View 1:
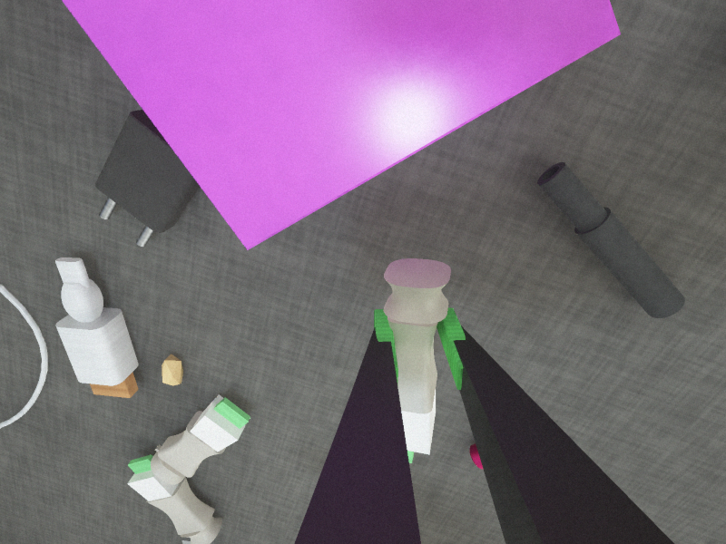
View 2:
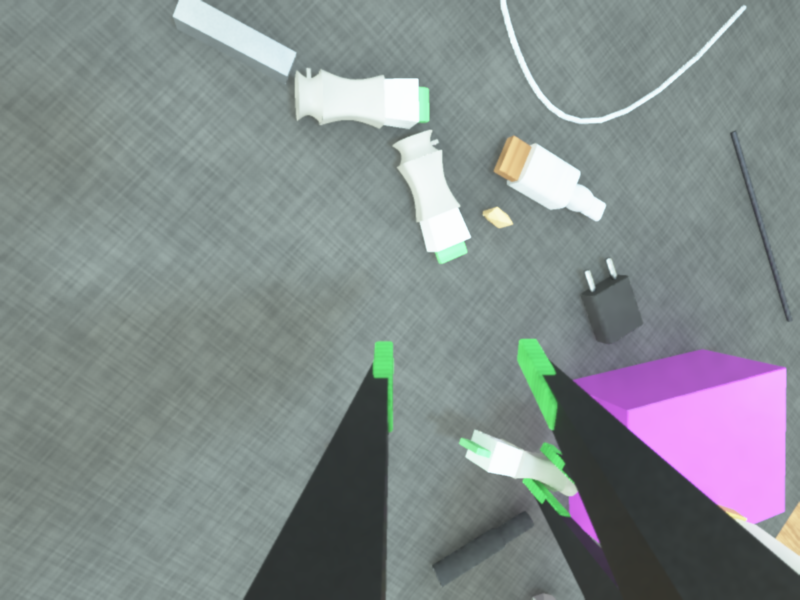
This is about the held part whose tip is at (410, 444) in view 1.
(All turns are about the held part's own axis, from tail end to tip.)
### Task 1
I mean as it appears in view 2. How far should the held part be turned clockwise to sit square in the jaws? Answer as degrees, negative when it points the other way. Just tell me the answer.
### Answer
15
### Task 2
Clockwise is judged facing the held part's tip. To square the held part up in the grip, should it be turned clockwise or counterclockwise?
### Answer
clockwise
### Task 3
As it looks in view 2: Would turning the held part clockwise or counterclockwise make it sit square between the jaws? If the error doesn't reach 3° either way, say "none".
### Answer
clockwise
